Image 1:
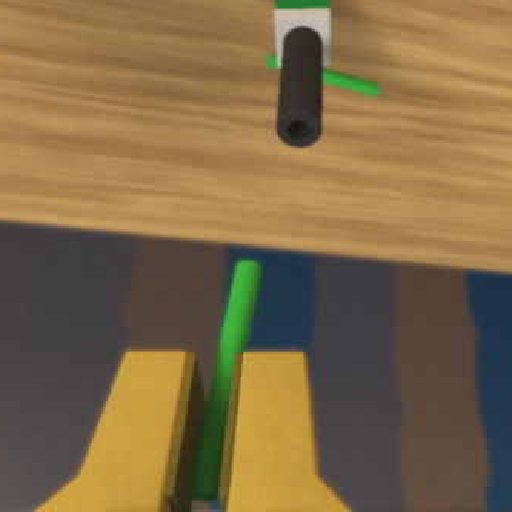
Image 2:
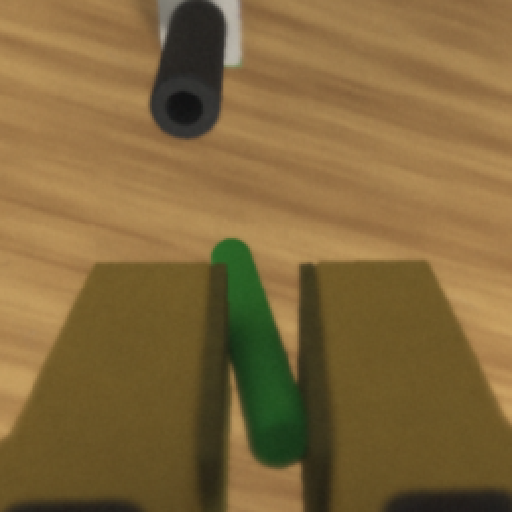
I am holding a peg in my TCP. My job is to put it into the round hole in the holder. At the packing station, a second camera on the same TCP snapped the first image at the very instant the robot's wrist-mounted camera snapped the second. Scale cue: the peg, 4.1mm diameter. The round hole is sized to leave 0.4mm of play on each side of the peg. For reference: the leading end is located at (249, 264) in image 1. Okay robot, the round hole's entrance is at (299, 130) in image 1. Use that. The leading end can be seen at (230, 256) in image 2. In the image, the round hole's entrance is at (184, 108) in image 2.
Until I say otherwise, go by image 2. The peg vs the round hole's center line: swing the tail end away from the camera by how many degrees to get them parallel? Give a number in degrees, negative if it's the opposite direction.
14
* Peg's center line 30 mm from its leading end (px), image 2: (270, 398)
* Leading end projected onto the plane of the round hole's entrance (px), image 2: (238, 110)
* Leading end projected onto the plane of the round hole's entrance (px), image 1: (264, 129)
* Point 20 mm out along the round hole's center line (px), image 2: (172, 178)
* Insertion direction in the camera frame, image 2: [-0.07, -0.56, 0.83]
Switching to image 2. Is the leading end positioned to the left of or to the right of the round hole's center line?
Right
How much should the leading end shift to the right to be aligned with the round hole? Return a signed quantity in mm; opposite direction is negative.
-7
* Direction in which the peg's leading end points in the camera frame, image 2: [-0.20, -0.34, 0.92]
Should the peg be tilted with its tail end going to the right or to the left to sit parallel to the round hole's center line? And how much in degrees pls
Left, 5 degrees
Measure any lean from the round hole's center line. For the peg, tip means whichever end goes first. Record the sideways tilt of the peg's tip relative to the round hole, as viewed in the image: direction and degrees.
Left, 5°
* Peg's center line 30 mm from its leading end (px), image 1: (210, 453)
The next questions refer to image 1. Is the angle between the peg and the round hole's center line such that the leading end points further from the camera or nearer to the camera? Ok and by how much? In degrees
Nearer, 14 degrees
